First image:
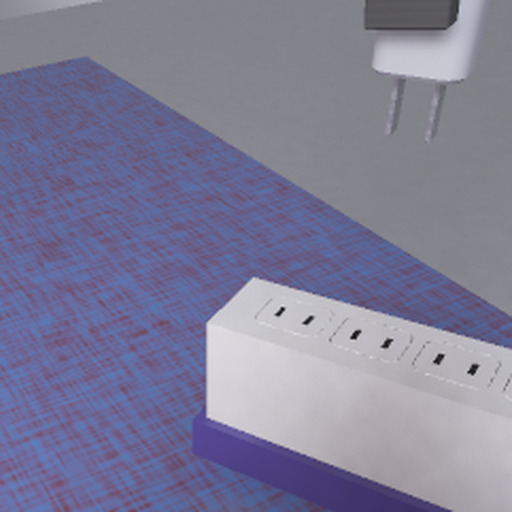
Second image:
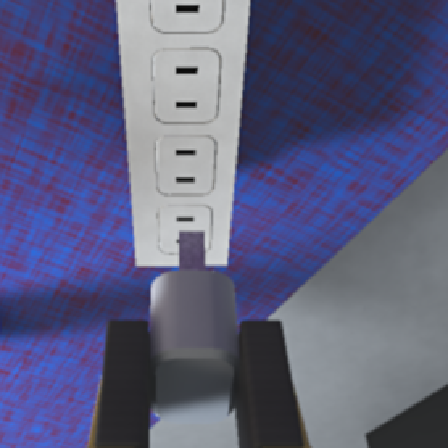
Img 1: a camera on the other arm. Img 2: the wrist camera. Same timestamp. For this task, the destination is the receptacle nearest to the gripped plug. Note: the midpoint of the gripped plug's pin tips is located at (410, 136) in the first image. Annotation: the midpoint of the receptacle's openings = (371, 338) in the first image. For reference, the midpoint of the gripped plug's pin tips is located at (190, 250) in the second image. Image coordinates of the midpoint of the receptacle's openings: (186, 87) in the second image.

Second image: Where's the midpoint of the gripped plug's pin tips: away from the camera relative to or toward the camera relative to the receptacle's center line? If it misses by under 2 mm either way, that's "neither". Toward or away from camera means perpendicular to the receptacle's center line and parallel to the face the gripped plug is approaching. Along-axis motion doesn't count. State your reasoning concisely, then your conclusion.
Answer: The second image: tip at (190, 250), receptacle at (186, 87)
The first image: tip at (410, 136), receptacle at (371, 338)
Let g be the gap along the axis, d the offset away from the second image's camera, and s the offset to the right in the second image
s ≈ -0.2 mm
In the second image it looks 39.7 mm out along the axis: 0.51 g + 0.86 d = 39.7
In the first image it looks 63.7 mm out along the axis: 0.83 g - 0.13 d + 0.54 s = 63.7
Solving: g = 77.0 mm, d = 0.5 mm
=> neither

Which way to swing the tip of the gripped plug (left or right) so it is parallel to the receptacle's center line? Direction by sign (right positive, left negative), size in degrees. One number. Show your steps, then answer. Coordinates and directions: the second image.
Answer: Tip at (190, 250)
30 mm back along its center line: (192, 345)
If it were straight, that would be at (193, 345)
The difference has a component of 1.2 px left
At about 4.44 px/mm, that's 1.2 / 4.44 = 0.3 mm
Its back end leans asin(0.3 / 30) = 1° that way, so its tip points right
=> -1

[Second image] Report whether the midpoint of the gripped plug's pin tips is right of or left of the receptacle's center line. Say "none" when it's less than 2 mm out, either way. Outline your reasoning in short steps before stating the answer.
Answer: Tip at (190, 250), receptacle at (186, 87)
Gap along the axis ≈ 77.0 mm
Pushed straight in, it lands at (185, 88)
Its miss has a component of 0.6 px left
Scale that way ≈ 2.96 px/mm
Offset = 0.6 / 2.96 = 0.2 mm
=> none
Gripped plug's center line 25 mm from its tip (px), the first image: (426, 49)
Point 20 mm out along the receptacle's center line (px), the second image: (187, 121)
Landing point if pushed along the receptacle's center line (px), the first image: (371, 339)
